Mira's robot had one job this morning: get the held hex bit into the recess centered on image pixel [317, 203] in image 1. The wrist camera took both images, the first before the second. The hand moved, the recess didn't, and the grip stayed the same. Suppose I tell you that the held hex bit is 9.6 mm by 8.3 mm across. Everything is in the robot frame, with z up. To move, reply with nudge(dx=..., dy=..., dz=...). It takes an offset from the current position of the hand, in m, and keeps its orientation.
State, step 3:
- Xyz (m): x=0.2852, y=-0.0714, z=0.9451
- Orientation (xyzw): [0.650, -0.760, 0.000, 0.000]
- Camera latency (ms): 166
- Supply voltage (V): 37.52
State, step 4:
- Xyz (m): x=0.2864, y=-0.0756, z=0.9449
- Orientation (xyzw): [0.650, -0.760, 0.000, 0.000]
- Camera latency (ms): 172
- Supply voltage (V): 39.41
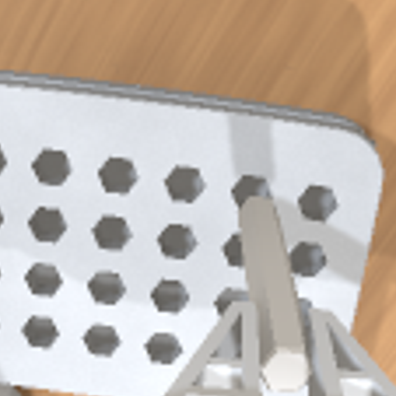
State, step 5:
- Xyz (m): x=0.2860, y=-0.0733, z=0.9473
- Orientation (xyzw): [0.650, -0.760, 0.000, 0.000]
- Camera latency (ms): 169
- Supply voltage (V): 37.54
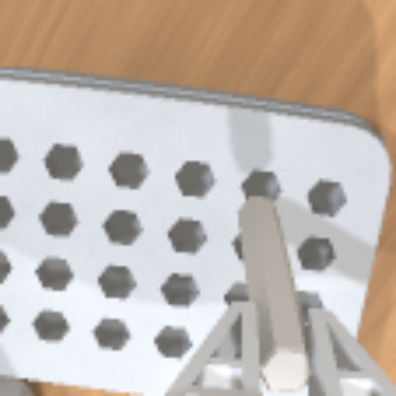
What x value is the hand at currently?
0.2860 m

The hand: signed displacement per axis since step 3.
x=0.0008, y=-0.0019, z=0.0022
